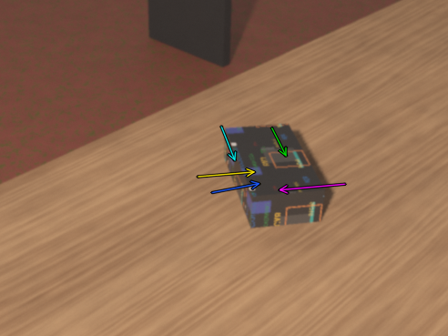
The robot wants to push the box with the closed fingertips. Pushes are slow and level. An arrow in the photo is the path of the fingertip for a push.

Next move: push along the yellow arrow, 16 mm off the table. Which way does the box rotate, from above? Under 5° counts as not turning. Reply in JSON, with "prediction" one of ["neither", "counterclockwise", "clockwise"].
{"prediction": "neither"}
